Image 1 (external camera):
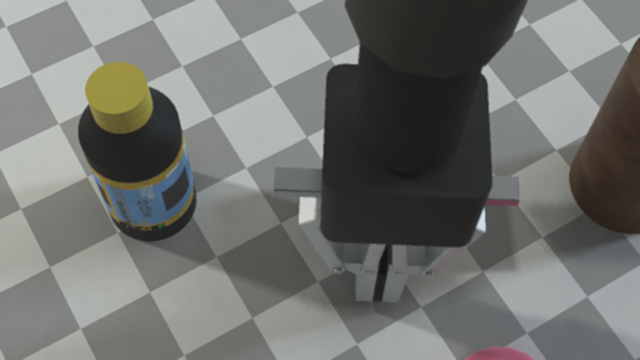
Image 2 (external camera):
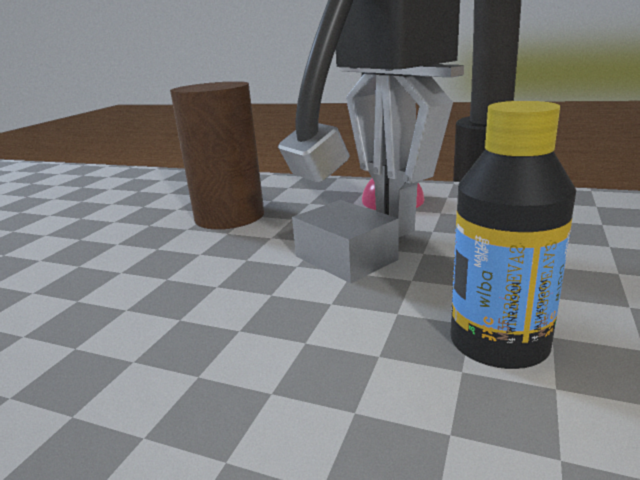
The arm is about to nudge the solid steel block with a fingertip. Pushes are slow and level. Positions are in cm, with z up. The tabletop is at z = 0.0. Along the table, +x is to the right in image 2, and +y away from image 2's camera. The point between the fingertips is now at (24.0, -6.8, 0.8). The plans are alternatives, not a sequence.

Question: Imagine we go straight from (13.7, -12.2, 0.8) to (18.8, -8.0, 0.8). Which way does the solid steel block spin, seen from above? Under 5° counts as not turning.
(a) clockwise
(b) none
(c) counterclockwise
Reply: a

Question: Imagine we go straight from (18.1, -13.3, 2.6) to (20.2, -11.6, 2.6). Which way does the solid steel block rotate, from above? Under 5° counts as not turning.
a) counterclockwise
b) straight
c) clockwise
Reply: a

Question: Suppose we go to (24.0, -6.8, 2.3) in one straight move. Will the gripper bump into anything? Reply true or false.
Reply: false

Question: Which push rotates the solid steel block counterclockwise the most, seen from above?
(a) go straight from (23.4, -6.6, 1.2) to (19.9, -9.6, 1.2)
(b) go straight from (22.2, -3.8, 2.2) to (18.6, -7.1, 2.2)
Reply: (b)

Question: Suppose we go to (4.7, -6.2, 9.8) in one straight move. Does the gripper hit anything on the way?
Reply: Yes.

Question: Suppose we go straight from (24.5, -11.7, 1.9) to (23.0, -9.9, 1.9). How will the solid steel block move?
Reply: It slides, and turns counterclockwise by about 15° (seen from above).

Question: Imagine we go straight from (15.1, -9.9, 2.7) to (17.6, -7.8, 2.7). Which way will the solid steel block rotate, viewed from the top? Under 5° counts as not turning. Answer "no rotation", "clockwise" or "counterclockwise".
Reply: clockwise

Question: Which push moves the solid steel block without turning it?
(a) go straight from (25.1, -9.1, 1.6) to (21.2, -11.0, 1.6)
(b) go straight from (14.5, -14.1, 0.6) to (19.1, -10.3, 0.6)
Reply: (b)

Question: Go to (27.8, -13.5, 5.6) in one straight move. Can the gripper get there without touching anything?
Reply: Yes

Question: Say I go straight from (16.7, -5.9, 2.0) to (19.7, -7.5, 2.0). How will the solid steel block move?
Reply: It slides, and turns clockwise by about 10° (seen from above).

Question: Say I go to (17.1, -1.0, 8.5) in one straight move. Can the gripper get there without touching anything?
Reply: Yes
